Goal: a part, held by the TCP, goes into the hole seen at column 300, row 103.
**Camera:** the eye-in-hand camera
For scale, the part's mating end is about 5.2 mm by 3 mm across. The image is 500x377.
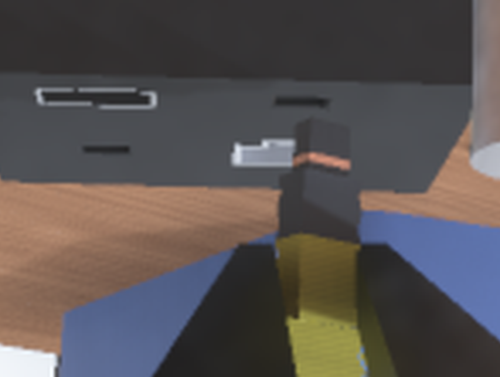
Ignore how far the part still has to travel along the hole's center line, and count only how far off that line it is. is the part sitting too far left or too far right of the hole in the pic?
too far right
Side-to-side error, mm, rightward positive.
2.4 mm
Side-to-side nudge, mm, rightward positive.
-2.4 mm
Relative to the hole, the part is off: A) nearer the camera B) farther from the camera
A
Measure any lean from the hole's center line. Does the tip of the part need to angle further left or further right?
Further left
